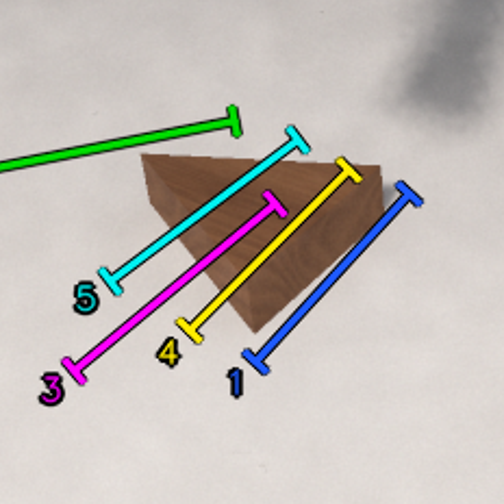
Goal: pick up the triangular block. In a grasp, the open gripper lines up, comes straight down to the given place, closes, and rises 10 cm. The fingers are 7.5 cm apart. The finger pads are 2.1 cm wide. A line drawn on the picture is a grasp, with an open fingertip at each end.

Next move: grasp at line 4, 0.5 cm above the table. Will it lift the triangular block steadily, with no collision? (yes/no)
yes
